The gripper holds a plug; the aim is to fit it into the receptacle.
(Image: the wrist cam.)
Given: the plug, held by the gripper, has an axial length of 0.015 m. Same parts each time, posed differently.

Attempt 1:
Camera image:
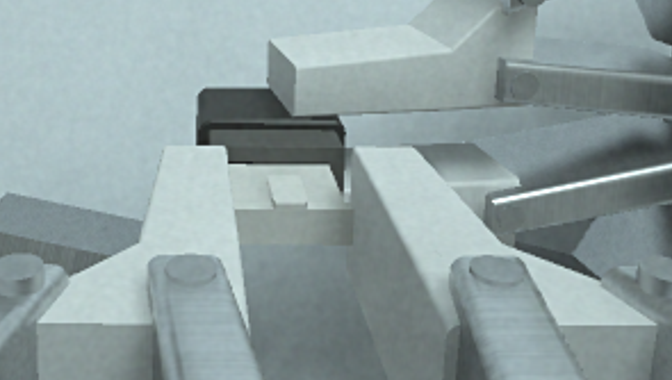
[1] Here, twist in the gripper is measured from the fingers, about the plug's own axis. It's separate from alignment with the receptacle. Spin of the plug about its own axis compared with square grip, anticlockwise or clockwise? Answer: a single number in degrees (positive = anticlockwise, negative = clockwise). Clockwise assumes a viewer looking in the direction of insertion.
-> 0.0
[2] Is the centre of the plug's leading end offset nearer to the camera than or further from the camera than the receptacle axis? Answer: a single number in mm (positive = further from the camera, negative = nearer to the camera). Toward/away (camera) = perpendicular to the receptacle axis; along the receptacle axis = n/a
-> 0.0
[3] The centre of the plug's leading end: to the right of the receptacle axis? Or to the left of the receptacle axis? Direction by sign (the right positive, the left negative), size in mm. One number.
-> 0.0
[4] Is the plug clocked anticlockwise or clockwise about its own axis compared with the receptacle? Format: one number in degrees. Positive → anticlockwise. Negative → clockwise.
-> 0.0
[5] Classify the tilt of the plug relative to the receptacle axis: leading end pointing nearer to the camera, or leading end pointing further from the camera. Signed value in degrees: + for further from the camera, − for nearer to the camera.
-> 0.0

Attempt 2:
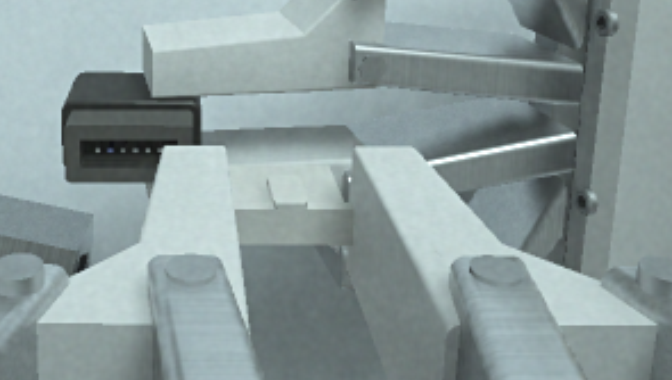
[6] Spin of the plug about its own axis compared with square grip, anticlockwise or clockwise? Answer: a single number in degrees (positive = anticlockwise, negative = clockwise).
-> 0.0
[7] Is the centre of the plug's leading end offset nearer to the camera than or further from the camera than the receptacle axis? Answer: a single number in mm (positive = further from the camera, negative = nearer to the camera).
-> +1.9
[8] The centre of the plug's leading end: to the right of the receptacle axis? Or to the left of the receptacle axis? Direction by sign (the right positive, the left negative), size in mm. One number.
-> +22.2
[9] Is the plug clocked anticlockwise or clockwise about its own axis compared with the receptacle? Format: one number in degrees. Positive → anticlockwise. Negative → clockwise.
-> -0.2
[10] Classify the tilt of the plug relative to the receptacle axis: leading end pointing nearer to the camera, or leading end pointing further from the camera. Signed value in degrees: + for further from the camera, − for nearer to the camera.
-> 0.0

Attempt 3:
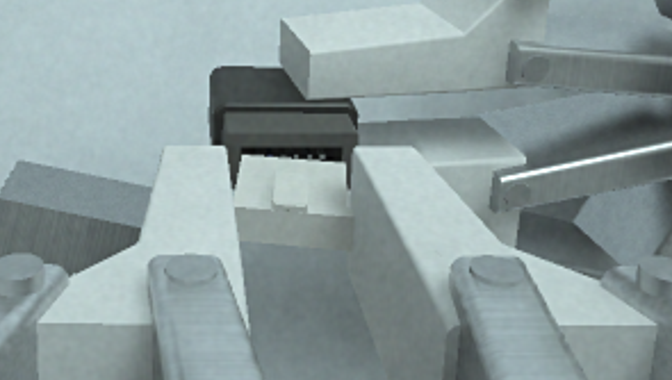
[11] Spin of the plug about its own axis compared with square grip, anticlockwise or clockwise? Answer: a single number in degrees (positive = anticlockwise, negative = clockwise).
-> 0.0
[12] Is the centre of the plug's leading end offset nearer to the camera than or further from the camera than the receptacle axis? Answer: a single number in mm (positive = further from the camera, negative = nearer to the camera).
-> 0.0
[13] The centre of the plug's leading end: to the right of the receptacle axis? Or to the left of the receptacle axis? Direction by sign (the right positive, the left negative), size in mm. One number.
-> -0.2
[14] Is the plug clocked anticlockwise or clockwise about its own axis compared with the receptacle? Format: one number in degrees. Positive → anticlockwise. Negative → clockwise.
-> 0.0

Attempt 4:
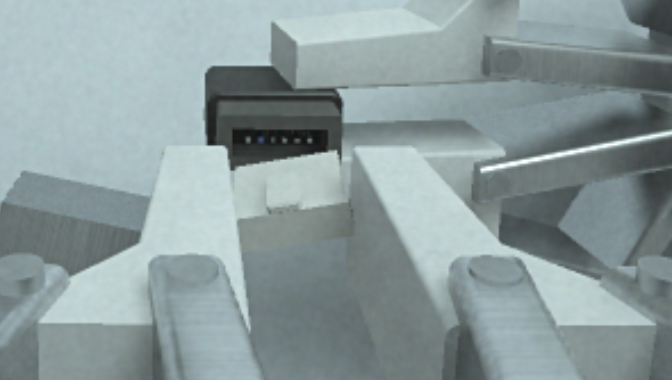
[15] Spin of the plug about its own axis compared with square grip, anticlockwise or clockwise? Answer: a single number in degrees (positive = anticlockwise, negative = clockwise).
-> +14.5
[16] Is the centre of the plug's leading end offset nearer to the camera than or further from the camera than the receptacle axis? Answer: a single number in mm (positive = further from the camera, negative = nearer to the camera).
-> 0.0
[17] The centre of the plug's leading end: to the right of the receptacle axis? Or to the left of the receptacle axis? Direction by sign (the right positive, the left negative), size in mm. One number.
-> 0.0
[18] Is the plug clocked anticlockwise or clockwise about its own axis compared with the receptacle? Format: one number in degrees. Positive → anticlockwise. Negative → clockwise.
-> +14.1
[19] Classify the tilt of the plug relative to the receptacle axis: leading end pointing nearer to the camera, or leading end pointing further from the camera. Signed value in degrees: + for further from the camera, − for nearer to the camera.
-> -3.1

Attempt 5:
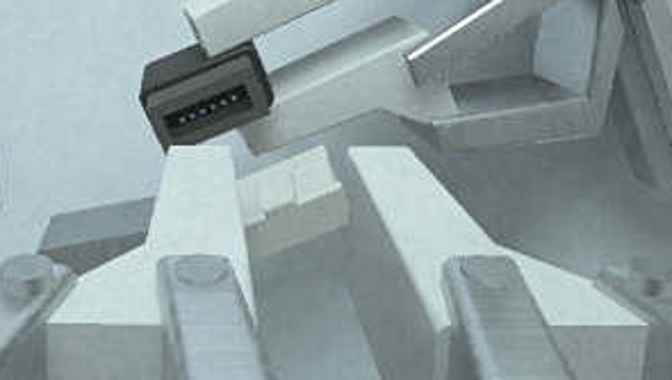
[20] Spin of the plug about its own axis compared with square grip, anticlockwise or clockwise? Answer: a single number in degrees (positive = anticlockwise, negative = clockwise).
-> +26.0
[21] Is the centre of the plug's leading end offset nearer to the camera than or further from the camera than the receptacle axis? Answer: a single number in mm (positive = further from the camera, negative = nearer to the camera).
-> +3.9
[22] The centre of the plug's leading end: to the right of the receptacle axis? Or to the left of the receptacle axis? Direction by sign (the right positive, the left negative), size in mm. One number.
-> +9.7
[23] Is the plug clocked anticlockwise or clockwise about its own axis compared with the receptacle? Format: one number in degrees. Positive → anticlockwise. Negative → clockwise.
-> +2.0
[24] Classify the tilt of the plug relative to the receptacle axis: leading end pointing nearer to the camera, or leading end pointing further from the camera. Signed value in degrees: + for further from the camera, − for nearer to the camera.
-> -0.8

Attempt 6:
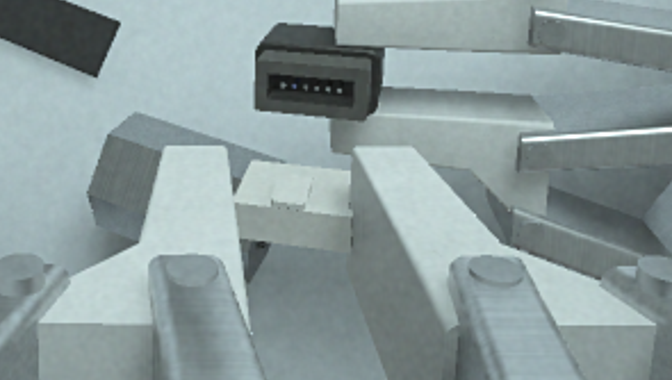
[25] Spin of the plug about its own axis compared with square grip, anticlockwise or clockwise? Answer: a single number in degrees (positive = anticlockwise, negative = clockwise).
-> +0.1
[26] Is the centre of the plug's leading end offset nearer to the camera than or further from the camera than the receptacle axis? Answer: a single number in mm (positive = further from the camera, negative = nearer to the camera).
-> +4.2
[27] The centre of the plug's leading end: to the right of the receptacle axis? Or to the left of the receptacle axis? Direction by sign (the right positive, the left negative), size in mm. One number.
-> +4.3
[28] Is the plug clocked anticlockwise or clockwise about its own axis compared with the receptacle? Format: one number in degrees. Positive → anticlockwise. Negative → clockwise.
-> 0.0

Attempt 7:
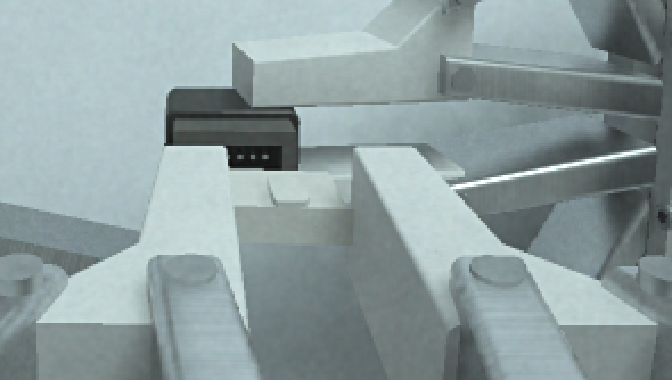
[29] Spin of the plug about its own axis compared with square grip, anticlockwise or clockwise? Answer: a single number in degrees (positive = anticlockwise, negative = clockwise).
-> -1.3
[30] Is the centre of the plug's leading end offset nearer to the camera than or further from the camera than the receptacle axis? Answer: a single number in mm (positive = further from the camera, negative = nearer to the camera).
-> +1.4
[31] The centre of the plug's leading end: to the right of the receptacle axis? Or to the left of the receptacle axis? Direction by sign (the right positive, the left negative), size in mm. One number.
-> +5.2
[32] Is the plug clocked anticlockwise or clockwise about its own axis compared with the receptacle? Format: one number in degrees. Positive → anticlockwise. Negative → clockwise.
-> -1.3
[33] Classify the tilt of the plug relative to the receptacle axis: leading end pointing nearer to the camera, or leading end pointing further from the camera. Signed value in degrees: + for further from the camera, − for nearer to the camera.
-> 0.0

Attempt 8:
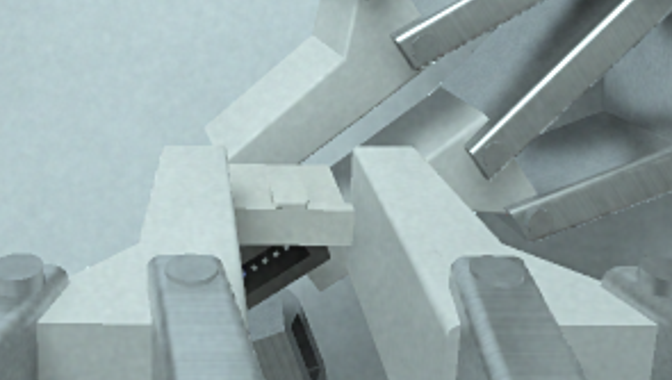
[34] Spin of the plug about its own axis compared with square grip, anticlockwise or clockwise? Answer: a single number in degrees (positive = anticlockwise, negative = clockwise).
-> -0.6
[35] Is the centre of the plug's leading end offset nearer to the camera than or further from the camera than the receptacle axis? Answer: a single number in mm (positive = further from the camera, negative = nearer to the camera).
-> -14.7
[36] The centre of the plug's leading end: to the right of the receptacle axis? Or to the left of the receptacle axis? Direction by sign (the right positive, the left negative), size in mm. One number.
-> +5.5
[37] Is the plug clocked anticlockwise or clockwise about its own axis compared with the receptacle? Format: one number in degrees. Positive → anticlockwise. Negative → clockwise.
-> -36.3
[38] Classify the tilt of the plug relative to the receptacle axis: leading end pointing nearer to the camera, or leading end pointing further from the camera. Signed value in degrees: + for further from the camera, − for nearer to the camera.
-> +3.1
